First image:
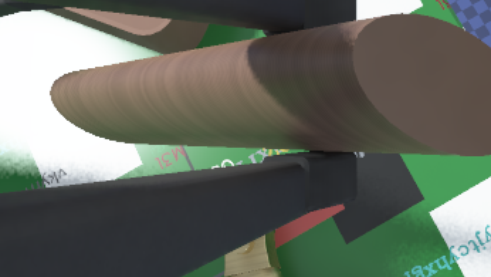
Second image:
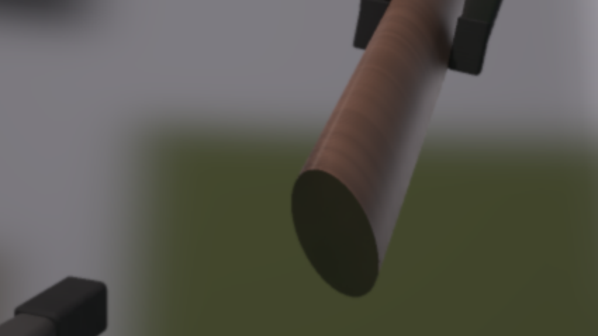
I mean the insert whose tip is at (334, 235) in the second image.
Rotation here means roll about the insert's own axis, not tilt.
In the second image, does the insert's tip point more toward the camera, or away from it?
Toward
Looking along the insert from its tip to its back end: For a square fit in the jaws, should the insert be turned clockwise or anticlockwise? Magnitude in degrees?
18° clockwise
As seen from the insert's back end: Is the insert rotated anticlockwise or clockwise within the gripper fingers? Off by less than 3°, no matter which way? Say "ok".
Clockwise
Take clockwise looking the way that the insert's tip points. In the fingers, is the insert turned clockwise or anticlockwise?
Clockwise
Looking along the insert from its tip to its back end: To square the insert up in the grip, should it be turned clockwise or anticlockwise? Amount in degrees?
18° clockwise
